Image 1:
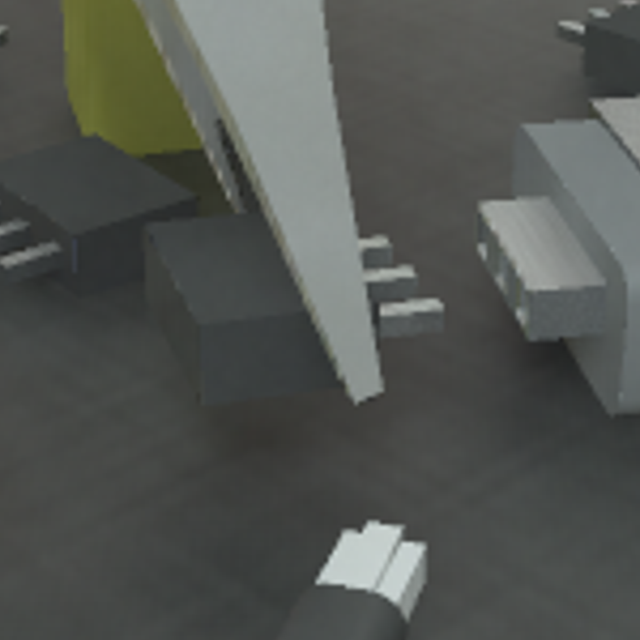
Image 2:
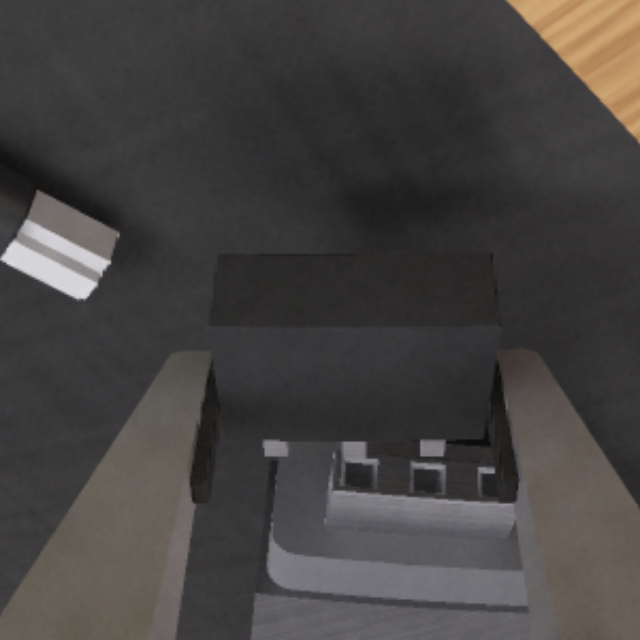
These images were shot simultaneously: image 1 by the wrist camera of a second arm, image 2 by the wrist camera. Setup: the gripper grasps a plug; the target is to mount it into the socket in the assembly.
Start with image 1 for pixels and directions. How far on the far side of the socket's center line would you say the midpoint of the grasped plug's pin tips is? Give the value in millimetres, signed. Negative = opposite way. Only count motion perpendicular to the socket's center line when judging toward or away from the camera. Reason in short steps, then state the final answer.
Image 1: leading end at [413, 281], socket at [500, 269]
Image 2: leading end at [354, 447], socket at [428, 478]
Let g be the gap along the axis, d the offset away from image 1's camera, and s the offset downward in image 1
s ≈ 0.7 mm
In image 1 it looks 13.7 mm out along the axis: 0.97 g + 0.26 d = 13.7
In image 2 it looks -12.4 mm across the axis (right is positive): 0.73 d - 0.68 s = -12.4
Solving: g = 18.5 mm, d = -16.3 mm
So: -16.3
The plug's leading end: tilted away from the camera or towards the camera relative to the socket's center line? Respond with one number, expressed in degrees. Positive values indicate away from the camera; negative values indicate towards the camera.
6
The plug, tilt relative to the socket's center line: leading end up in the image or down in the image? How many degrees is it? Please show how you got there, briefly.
Leading end at [413, 281]
30 mm back along its center line: [225, 304]
If it were straight, that would be at [221, 298]
The difference has a component of 5.6 px down in the image
At about 6.6 px/mm, that's 5.6 / 6.6 = 0.8 mm
Its back end leans asin(0.8 / 30) = 2° that way, so its leading end points up in the image
So: Up, 2°
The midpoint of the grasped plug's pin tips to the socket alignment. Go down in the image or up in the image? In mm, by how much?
Up, 0.7 mm
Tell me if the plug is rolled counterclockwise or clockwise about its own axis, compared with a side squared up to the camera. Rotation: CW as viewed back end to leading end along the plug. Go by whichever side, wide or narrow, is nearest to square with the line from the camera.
Clockwise
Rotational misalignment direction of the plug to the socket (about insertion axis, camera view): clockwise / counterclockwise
counterclockwise
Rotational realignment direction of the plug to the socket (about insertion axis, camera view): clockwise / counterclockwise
clockwise
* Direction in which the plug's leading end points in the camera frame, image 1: [0.95, -0.12, 0.29]
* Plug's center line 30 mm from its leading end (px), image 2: [354, 330]
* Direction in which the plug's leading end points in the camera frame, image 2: [0.02, 0.79, 0.61]
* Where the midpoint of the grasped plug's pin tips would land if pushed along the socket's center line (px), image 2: [342, 506]
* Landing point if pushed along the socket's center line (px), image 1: [527, 271]
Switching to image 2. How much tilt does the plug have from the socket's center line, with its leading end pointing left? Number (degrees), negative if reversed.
-6
